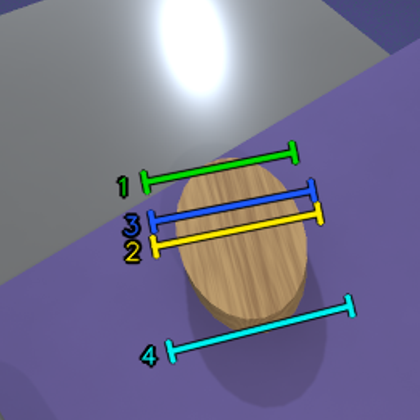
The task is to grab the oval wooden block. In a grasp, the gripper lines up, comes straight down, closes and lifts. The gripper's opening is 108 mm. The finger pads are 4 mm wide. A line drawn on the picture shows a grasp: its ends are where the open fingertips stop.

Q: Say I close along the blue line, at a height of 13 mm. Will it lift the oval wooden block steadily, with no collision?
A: Yes
